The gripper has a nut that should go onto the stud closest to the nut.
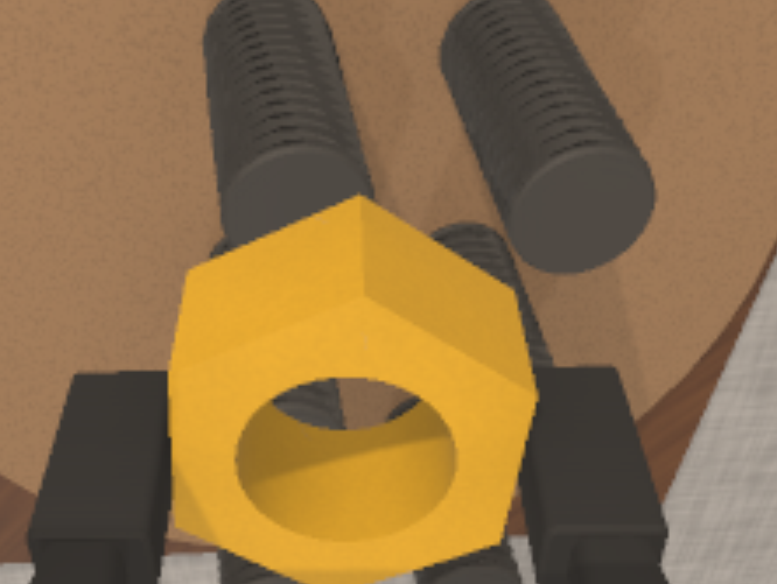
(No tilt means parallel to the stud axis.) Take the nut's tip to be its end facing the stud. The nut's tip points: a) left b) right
b

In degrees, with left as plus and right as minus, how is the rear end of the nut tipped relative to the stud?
+7°

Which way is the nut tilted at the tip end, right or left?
Right

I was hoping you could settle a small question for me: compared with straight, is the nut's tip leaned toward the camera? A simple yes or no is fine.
No

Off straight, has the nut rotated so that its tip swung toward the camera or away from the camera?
Away from the camera

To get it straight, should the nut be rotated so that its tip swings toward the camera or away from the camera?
Toward the camera

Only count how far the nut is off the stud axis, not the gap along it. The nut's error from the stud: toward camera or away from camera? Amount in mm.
Toward camera, 2.4 mm.

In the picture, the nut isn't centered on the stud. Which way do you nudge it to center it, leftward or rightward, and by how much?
Leftward, 2.0 mm
